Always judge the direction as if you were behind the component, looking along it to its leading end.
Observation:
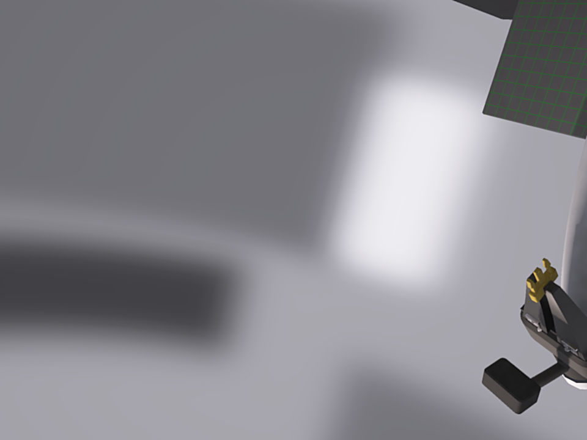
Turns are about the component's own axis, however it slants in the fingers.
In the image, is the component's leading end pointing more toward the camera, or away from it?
toward
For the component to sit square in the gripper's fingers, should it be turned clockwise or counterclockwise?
counterclockwise
